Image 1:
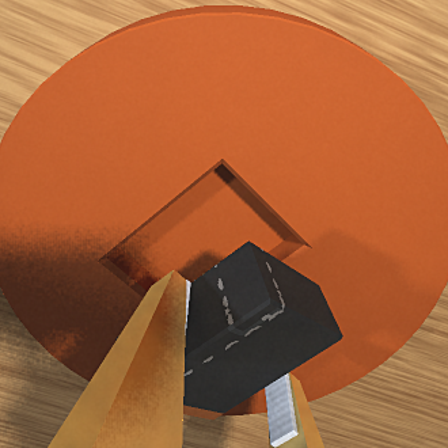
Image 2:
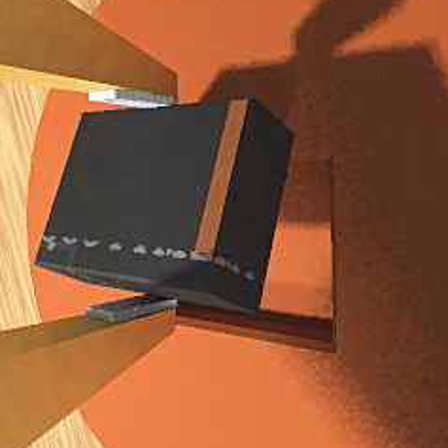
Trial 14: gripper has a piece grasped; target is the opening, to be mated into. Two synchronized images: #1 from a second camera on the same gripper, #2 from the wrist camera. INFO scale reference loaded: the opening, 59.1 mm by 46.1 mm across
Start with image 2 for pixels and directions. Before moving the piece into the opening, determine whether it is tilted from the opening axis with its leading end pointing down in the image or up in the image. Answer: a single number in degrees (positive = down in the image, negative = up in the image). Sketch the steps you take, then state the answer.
Leading end at (184, 214)
20 mm back along its center line: (134, 187)
If it were straight, that would be at (130, 219)
The difference has a component of 31.3 px up in the image
At about 4.31 px/mm, that's 31.3 / 4.31 = 7.3 mm
Its back end leans asin(7.3 / 20) = 21° that way, so its leading end points down in the image
=> 21
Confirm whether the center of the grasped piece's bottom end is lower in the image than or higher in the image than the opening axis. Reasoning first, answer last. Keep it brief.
Leading end at (184, 214), opening at (230, 244)
Gap along the axis ≈ 19.9 mm
Pushed straight in, it lands at (229, 211)
Its miss has a component of 32.5 px up in the image
Scale that way ≈ 3.6 px/mm
Offset = 32.5 / 3.6 = 9.0 mm
=> higher
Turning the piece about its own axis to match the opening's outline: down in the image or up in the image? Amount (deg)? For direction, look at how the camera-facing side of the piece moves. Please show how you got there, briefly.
Across its leading end, its midline runs from (165, 294) to (203, 141)
Matched to the opening, that would run from (166, 294) to (202, 141)
So it's rolled about 1° down in the image
=> up, 1 degree
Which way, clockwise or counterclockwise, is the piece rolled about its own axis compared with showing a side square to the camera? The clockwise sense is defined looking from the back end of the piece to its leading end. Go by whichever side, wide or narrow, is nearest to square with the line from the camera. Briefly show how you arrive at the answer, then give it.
Across its leading end, its midline runs from (165, 294) to (203, 141)
Square to the camera, that would run from (146, 286) to (222, 145)
So it's rolled about 19° counterclockwise
=> counterclockwise
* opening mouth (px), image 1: (204, 254)
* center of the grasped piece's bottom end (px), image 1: (221, 308)
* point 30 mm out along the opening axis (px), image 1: (201, 316)
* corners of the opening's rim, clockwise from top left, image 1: (104, 261), (221, 165), (305, 248), (190, 330)
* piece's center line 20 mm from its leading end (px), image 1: (237, 368)
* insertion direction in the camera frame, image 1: [-0.02, -0.36, 0.93]
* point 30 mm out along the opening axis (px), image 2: (160, 254)
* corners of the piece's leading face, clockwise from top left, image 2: (130, 144), (292, 138), (257, 310), (91, 281)
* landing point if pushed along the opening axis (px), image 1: (221, 268)
